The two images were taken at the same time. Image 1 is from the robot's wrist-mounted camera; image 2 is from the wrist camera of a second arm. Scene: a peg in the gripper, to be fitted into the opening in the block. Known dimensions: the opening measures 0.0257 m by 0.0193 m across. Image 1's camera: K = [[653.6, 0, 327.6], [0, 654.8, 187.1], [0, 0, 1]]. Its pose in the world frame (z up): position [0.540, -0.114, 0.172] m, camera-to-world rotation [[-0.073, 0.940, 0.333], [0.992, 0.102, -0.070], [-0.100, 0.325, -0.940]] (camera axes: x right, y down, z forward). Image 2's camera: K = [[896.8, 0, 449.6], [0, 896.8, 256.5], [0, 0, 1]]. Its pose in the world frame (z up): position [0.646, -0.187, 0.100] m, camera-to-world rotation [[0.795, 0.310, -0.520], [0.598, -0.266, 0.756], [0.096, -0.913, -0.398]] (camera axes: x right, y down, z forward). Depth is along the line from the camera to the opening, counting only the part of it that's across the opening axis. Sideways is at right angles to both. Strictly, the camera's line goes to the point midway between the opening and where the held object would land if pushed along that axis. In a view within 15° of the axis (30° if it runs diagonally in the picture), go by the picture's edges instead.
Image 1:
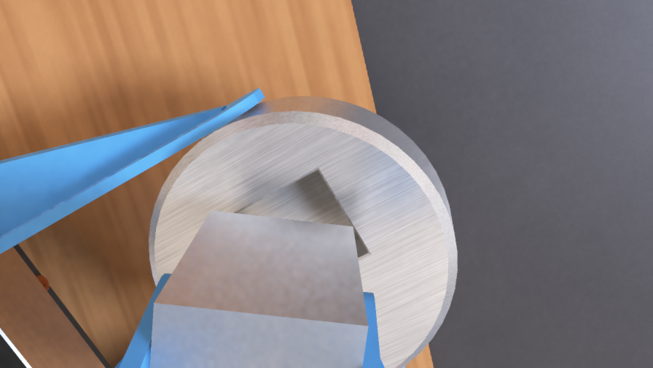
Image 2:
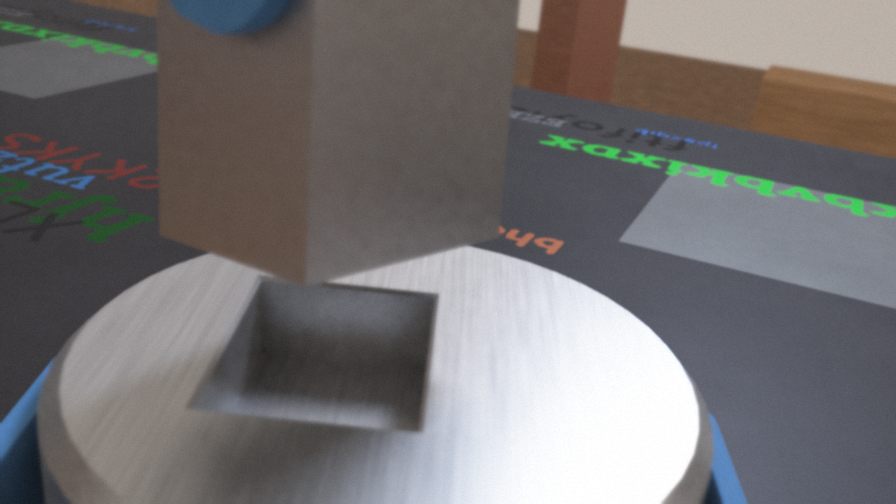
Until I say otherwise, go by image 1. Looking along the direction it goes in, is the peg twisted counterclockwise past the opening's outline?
No.

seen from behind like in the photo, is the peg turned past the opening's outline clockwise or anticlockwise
clockwise

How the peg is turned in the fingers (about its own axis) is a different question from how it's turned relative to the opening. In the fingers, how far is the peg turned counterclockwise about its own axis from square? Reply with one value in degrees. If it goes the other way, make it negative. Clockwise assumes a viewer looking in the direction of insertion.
-1

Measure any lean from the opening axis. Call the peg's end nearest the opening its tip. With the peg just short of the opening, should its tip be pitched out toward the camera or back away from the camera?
Out toward the camera

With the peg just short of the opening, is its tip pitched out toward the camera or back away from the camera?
Back away from the camera
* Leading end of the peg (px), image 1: (276, 268)
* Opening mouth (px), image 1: (286, 241)
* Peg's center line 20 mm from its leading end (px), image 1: (267, 316)
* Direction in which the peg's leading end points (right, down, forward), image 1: [-0.01, -0.23, 0.97]
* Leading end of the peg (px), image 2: (337, 236)
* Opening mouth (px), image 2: (329, 343)
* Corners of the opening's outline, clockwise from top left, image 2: (261, 277), (435, 295), (418, 429), (191, 406)
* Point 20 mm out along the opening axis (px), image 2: (338, 147)
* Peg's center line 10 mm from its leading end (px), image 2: (341, 128)
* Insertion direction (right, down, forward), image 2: [-0.10, 0.91, 0.41]
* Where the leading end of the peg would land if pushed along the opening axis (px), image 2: (332, 343)
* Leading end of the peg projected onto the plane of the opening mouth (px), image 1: (287, 242)

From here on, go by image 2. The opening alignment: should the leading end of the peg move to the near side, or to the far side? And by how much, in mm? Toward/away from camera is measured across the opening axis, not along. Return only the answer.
0 mm
